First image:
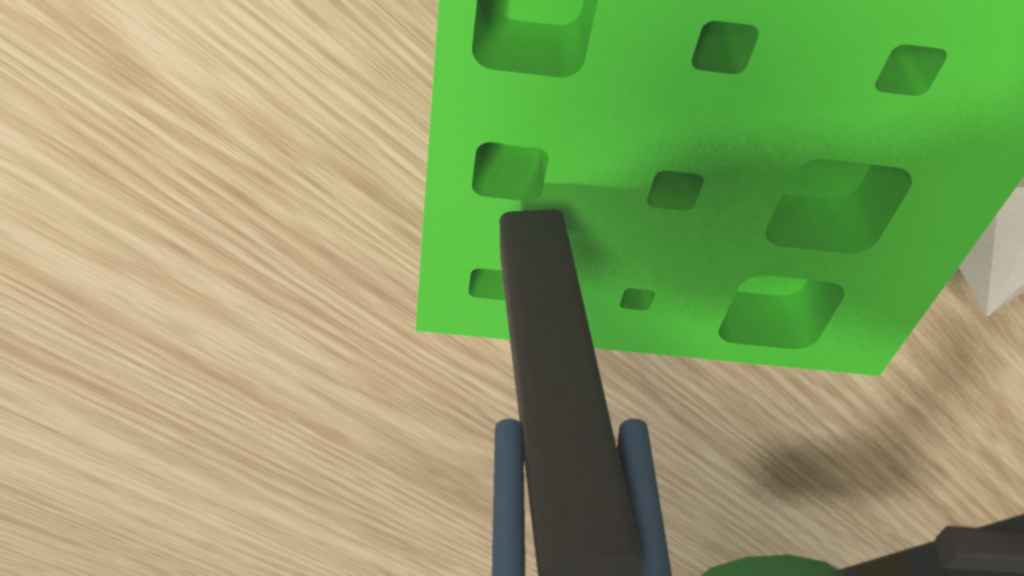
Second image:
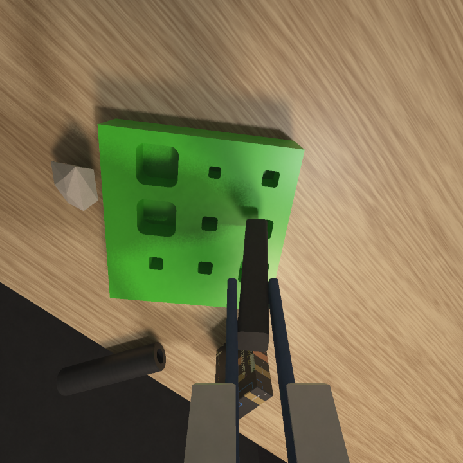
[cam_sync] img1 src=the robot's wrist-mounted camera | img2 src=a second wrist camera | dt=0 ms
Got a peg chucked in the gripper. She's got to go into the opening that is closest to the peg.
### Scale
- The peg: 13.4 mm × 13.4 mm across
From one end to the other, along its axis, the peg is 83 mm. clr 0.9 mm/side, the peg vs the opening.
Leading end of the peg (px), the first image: [531, 237]
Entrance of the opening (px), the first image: [509, 172]
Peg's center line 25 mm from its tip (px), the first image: [544, 313]
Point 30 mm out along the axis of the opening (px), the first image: [505, 276]
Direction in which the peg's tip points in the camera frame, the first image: [-0.08, -0.61, 0.79]
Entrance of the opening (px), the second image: [261, 229]
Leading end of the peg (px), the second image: [256, 227]
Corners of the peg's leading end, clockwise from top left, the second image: [246, 218], [267, 219], [266, 236], [245, 235]
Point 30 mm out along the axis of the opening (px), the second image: [266, 251]
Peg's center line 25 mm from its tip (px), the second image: [255, 252]
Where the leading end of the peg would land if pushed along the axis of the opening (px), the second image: [254, 220]
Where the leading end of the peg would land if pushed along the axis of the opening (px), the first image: [532, 197]

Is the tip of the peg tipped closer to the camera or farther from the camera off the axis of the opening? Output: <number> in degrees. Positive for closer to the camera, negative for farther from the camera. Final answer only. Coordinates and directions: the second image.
8

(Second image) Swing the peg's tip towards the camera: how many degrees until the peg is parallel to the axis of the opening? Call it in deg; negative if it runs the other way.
-8

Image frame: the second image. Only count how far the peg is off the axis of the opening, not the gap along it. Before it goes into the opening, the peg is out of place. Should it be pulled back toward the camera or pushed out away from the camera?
Pushed out

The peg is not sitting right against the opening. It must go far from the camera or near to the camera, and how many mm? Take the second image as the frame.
Far from the camera, by 8.1 mm.

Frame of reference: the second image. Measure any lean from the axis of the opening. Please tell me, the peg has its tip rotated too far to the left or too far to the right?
Too far to the right.

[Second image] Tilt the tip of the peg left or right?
Left

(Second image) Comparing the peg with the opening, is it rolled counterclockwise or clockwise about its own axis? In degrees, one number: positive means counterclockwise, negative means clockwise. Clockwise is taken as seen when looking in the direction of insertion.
7

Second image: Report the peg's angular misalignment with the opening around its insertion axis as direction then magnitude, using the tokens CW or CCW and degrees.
CCW 7

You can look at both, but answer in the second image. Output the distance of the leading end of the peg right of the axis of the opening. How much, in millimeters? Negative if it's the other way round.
-3.0

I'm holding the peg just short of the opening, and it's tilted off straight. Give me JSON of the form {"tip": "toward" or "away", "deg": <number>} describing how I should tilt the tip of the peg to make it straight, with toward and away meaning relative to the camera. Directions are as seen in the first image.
{"tip": "toward", "deg": 10}

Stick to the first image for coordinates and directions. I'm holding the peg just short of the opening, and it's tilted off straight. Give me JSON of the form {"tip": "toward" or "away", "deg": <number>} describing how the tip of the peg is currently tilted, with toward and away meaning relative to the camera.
{"tip": "away", "deg": 10}
